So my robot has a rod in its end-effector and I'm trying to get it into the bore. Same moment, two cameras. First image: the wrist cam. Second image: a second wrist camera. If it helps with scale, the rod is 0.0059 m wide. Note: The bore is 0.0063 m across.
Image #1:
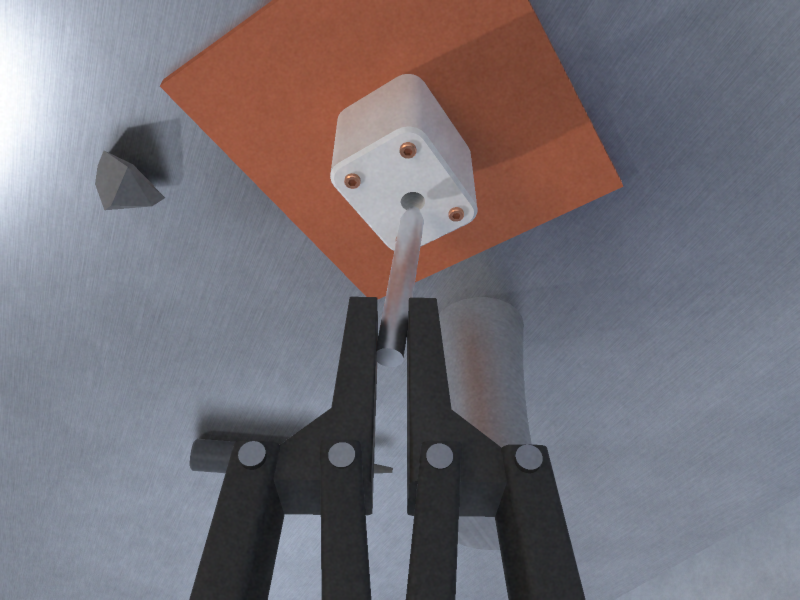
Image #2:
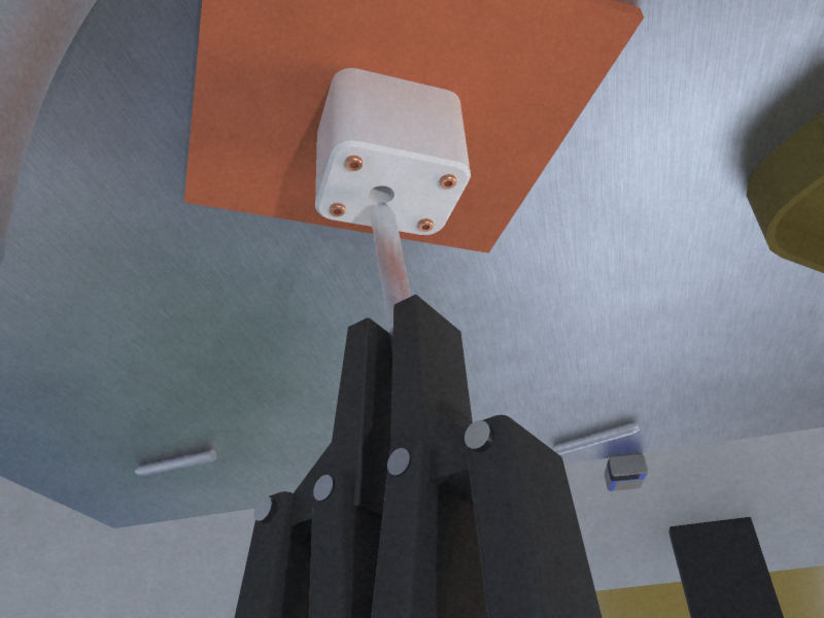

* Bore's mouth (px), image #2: (381,194)
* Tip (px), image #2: (381,207)
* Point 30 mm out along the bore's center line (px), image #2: (385,295)
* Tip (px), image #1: (413,212)
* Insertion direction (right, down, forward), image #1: [0.00, -0.71, 0.70]
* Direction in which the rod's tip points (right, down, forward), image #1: [0.12, -0.70, 0.70]
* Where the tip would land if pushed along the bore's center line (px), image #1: (413,202)
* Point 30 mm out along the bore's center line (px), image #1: (414,283)
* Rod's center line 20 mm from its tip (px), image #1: (404,265)
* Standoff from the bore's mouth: 4 mm
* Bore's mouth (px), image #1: (412,201)
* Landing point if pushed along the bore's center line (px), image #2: (381,195)
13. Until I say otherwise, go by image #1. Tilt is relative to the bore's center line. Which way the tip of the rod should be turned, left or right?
It should be turned to the left.
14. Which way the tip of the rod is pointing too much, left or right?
It points too much to the right.
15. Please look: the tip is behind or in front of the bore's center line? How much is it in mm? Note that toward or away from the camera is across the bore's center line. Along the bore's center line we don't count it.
0 mm
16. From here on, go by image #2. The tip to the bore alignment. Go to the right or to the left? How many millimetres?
0 mm
